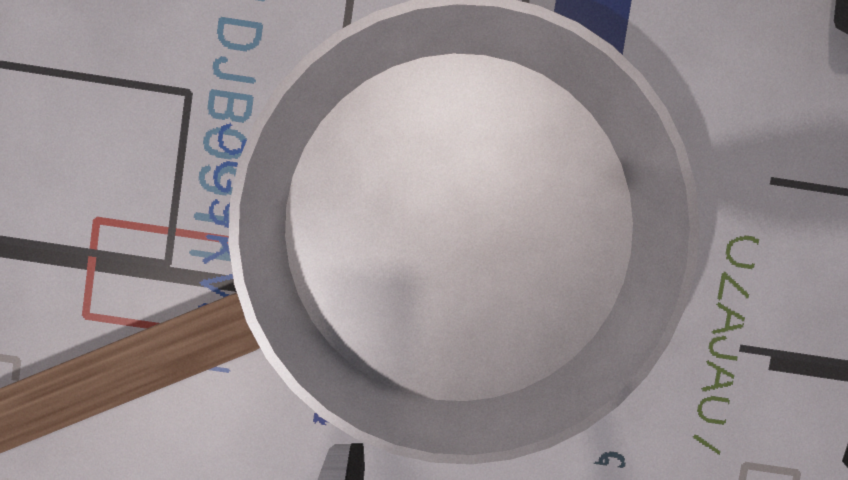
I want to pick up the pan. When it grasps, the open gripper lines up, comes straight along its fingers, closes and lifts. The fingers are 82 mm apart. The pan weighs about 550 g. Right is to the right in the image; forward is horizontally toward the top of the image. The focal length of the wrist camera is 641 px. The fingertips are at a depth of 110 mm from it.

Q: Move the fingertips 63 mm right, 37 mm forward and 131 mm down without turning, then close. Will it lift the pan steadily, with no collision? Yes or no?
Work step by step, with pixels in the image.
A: Open fingertips: (564, 214) and (785, 211)
Their height above the table: 25 mm
Way in: clear.
The fingers overlap it by 12 mm from their tips.
Width at the pads: 7 mm
Once gripped, the pads press on it about 10° from head-on.
Weight: about 550 g
Center of mass: (437, 240)
That's more twist than the pads can resist.
Answer: No

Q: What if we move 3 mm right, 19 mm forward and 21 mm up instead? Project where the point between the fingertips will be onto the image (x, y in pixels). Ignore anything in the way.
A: (674, 373)

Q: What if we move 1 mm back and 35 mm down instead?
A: (559, 392)
